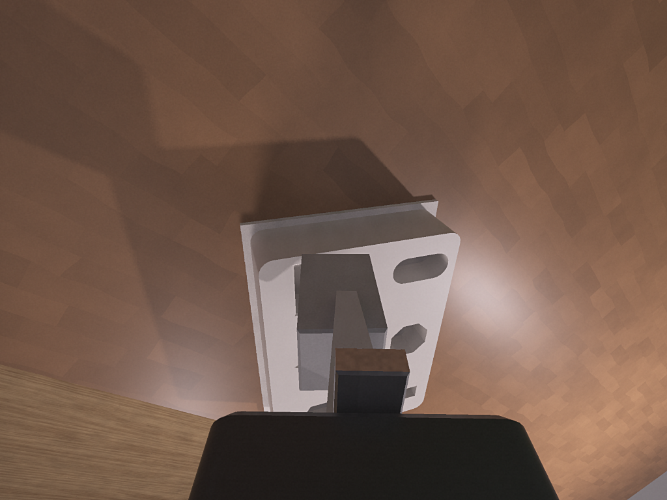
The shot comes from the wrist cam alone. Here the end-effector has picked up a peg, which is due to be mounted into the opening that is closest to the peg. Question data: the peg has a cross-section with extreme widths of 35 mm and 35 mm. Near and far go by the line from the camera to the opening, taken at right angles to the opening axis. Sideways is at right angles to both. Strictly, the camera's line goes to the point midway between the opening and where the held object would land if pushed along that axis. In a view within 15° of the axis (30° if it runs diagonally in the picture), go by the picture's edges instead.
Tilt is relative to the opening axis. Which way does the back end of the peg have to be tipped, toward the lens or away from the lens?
Away from the lens

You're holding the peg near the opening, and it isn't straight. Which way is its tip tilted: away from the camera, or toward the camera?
away

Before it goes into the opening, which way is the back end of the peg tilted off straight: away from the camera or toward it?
The back end is tilted 7° toward the camera.

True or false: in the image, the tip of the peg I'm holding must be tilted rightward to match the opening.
False

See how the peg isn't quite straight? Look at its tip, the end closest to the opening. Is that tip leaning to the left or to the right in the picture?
Right

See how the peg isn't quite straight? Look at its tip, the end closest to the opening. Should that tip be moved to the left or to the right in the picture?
Left

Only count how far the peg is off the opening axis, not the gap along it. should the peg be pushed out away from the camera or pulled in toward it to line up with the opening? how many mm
pushed out away from the camera, 12 mm

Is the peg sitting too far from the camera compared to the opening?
No

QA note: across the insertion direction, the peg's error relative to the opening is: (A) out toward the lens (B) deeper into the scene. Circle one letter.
A

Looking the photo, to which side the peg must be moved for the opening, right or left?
Left

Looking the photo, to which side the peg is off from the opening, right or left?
Right

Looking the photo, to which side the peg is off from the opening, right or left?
Right
